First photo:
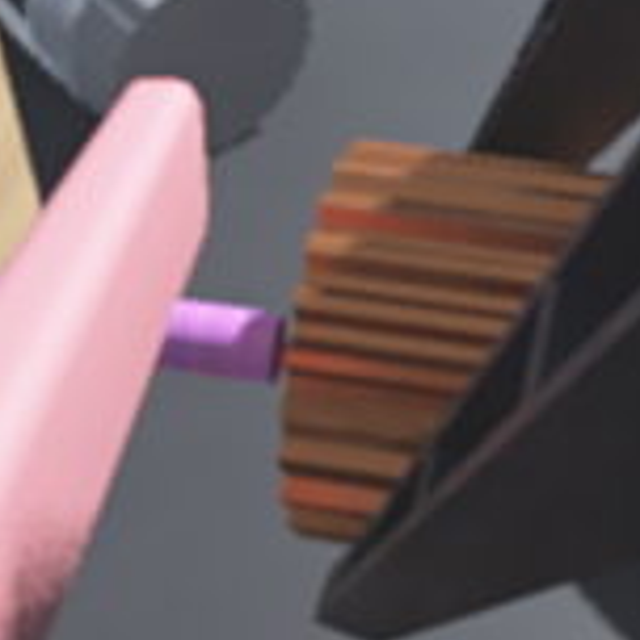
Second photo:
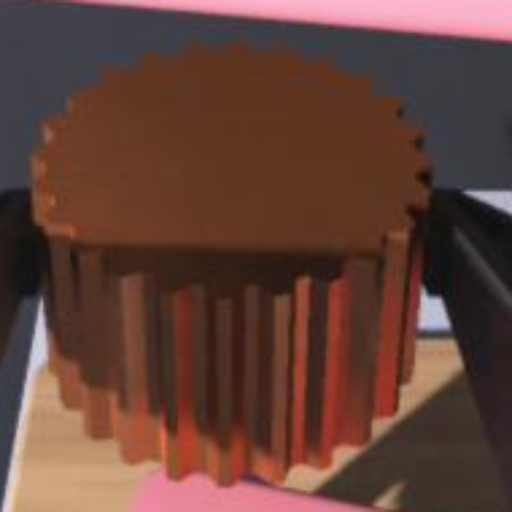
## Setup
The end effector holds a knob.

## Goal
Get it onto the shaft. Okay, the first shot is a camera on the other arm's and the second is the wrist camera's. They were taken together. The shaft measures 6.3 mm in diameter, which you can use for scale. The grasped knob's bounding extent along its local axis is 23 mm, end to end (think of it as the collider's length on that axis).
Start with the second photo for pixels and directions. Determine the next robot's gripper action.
Move the knob 2.7 mm away from the viewer. Then push it straight on.
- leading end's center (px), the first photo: [334, 337]
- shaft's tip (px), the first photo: [278, 350]
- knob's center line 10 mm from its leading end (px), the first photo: [445, 353]
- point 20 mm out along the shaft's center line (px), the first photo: [498, 379]
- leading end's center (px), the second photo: [231, 338]
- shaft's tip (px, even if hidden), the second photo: [235, 356]
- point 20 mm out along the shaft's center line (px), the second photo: [229, 202]
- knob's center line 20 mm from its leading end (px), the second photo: [231, 180]
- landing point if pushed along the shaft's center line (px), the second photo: [233, 377]
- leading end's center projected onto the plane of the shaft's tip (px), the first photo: [276, 329]
